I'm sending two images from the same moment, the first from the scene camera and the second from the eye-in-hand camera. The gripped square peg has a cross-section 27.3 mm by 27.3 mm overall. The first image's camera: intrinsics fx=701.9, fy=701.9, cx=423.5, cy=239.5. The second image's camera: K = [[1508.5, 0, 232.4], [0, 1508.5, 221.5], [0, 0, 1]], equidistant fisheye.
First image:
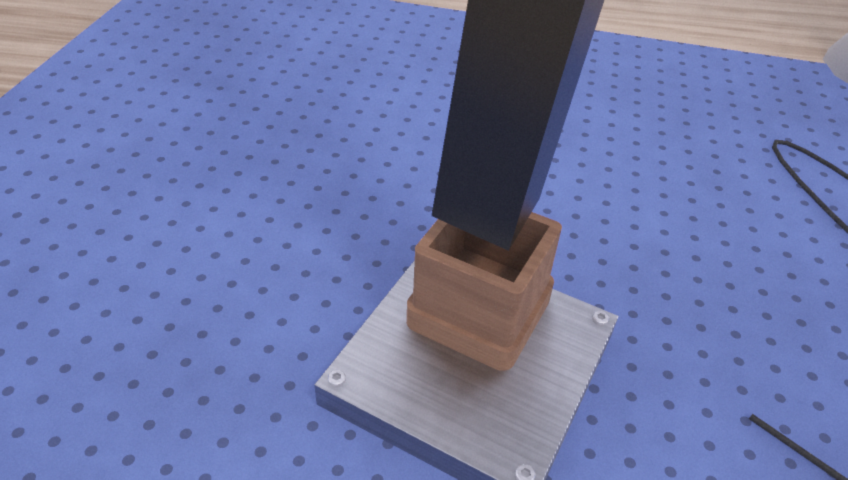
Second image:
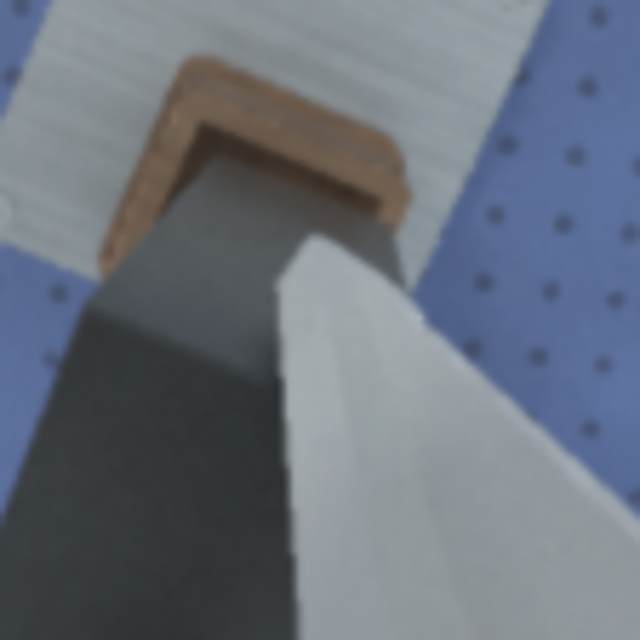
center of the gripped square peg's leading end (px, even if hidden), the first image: (486, 208)
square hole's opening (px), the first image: (490, 236)
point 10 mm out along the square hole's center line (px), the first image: (493, 214)
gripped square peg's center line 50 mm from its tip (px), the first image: (517, 83)
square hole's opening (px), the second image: (252, 250)
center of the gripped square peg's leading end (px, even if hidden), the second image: (270, 273)
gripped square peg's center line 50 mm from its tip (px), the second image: (249, 346)
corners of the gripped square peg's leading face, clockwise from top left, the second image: (221, 157), (387, 226), (318, 386), (156, 320)
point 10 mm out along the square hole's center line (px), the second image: (253, 265)
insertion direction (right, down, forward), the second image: [0.00, -0.20, 0.98]
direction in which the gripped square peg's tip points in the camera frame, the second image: [0.07, -0.13, 0.99]
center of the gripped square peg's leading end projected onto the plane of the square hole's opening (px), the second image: (269, 256)
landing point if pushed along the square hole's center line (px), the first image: (482, 233)

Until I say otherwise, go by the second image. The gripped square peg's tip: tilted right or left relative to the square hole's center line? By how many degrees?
right, 4°

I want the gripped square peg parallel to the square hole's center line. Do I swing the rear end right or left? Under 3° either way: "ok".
right

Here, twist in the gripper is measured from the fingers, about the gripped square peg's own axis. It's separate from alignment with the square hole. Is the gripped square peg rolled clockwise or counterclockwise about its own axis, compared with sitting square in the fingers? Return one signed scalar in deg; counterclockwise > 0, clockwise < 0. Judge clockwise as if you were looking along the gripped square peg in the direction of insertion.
12

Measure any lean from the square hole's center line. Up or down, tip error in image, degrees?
Down 4°

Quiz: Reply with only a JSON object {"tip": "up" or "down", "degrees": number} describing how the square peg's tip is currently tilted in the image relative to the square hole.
{"tip": "down", "degrees": 4}
